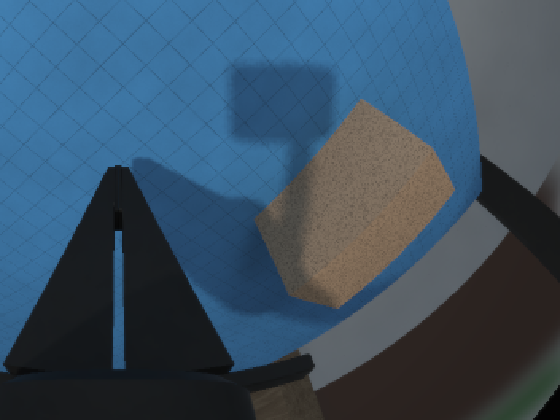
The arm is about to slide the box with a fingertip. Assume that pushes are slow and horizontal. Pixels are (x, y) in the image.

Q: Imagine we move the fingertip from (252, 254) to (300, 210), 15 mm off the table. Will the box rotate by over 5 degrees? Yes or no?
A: Yes
